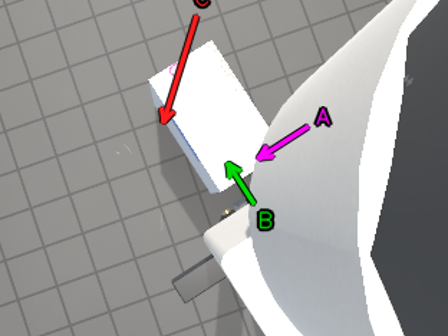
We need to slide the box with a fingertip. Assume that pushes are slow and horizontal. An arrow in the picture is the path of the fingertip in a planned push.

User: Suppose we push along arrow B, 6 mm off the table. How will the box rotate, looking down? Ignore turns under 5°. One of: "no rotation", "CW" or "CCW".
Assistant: no rotation
